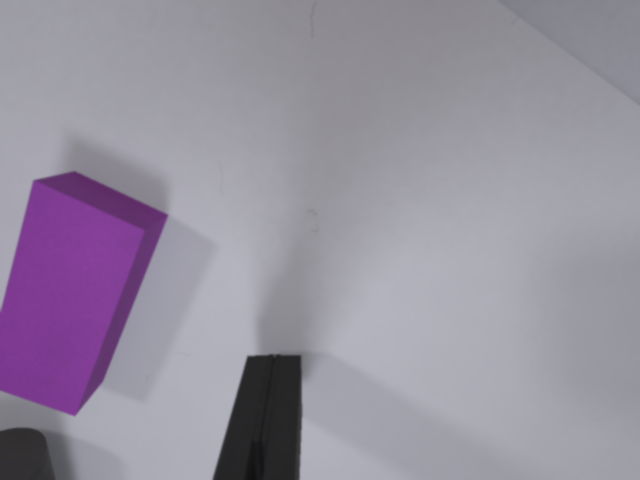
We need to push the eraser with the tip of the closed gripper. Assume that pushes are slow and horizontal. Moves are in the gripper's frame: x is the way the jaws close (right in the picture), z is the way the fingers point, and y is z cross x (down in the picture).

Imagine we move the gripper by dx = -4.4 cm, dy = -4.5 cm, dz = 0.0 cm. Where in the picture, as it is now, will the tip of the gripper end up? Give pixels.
(65, 219)

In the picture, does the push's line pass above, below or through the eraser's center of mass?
Above it

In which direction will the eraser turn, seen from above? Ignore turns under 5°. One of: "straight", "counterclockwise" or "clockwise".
counterclockwise
